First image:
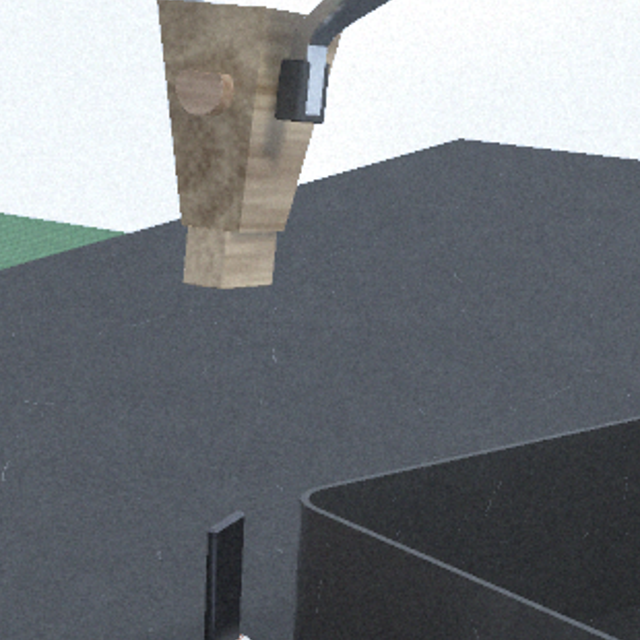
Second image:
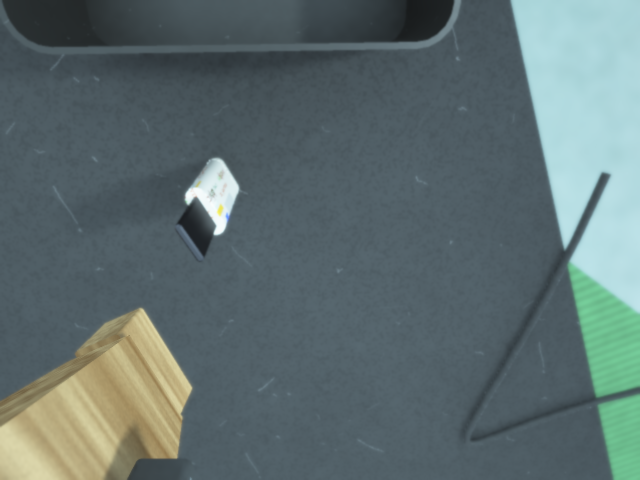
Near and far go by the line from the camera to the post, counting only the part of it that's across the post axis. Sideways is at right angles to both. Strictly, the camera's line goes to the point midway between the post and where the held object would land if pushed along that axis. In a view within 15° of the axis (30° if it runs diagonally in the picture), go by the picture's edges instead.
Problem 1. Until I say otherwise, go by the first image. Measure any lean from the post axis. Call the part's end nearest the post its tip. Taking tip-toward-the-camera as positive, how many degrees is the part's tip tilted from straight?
7 degrees
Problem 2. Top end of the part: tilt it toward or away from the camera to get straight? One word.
toward
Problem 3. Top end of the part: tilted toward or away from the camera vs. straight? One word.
away
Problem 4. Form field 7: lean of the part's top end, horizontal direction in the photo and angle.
Right, 3°
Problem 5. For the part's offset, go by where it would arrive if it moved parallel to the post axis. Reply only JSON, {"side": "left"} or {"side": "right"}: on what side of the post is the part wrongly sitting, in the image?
{"side": "left"}
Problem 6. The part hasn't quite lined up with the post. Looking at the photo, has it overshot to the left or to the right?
It has overshot to the left.
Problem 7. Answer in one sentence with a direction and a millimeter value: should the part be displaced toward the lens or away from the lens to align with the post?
It should be displaced 4 mm away from the lens.
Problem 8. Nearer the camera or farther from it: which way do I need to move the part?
Farther from it.
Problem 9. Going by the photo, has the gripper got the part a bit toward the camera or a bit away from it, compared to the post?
A bit toward the camera, 4 mm.
